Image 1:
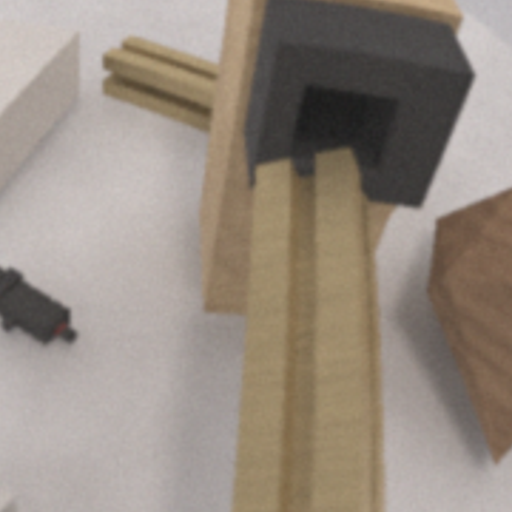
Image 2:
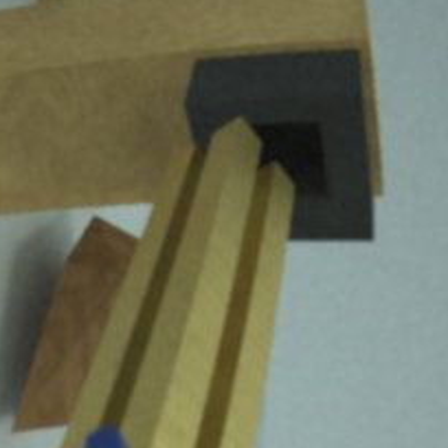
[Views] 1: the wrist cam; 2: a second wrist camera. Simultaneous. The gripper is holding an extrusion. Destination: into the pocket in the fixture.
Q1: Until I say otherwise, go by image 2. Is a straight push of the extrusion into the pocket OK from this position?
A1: Not yet. Swing the extrusion's tail end 6° farther from the camera, pivoting on its tip. Turn it 28° clockwise, as seen from its tail end. Shift the extrusion 11 mm right and 3 mm farther from the camera. Then push it straight in.

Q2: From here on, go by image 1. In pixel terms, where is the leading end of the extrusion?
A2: x=316, y=191

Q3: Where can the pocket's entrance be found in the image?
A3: x=343, y=131

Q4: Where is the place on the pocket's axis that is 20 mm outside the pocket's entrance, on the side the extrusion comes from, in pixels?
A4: x=357, y=189

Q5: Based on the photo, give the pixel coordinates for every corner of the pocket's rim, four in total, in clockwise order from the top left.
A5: x=305, y=87, x=401, y=101, x=377, y=171, x=288, y=160

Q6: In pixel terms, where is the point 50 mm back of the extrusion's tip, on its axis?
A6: x=316, y=371

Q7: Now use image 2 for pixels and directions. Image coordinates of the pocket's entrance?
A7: x=280, y=162

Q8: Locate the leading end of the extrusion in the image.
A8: x=232, y=172

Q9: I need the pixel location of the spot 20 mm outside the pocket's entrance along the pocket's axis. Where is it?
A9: x=275, y=214

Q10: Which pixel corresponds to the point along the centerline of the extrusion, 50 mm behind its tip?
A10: x=198, y=305

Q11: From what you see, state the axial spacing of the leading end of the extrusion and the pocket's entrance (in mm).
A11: 11 mm

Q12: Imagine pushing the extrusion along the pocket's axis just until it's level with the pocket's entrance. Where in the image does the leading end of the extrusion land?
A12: x=236, y=145

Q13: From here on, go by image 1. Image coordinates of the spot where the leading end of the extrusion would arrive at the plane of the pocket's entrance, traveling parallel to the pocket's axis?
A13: x=310, y=160
